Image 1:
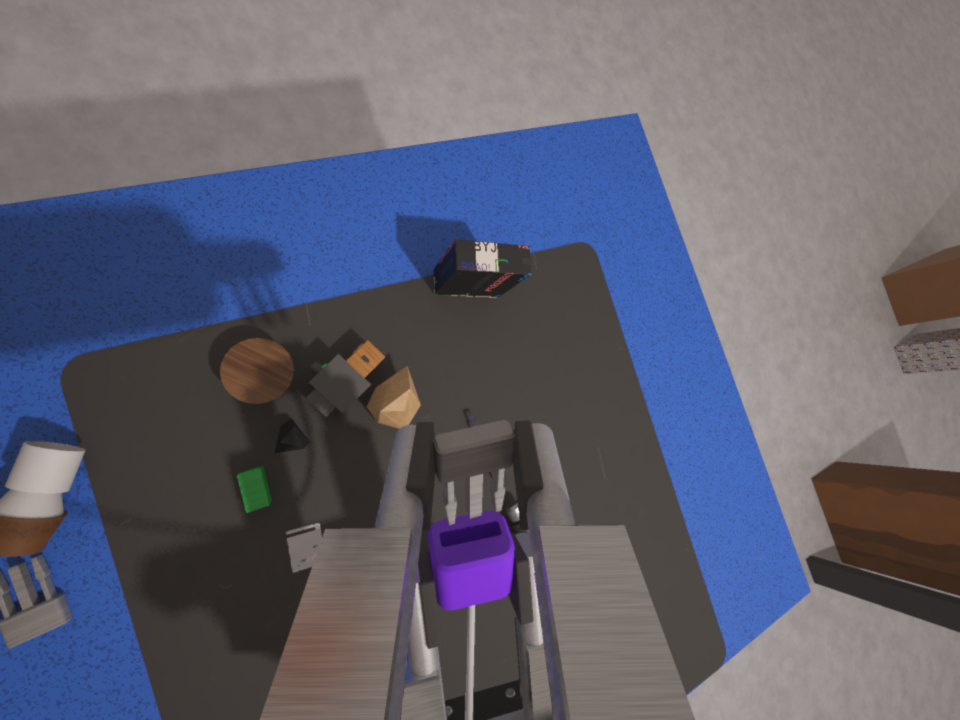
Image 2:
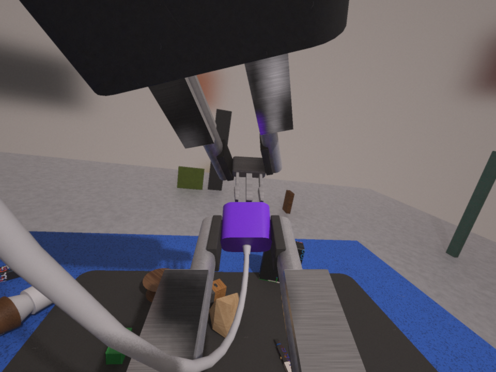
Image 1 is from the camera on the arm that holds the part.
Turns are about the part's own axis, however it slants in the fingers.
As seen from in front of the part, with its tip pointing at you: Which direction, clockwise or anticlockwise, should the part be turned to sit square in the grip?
anticlockwise
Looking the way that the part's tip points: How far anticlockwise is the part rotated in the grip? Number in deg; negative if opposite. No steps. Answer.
18
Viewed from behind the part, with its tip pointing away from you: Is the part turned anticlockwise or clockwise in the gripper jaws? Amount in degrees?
anticlockwise, 18°
